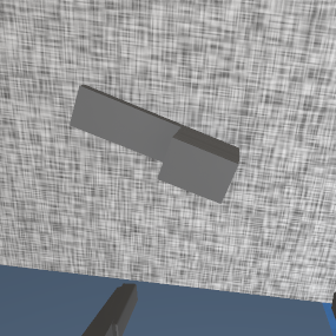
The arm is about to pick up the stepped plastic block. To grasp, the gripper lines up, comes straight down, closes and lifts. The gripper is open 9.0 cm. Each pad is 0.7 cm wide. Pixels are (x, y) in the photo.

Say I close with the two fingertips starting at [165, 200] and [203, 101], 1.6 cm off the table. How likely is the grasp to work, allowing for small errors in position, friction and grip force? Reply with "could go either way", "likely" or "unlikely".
likely
